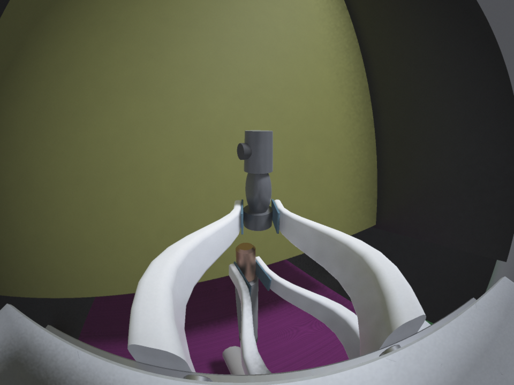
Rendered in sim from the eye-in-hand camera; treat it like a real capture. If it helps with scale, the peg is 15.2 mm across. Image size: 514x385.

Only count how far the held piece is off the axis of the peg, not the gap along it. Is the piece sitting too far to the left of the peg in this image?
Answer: No
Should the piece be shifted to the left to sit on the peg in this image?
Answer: Yes
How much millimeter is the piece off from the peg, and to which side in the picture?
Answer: 9.0 mm to the right
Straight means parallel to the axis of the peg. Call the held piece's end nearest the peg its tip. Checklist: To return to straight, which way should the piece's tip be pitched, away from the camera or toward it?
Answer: The tip should be pitched 3° toward the camera.
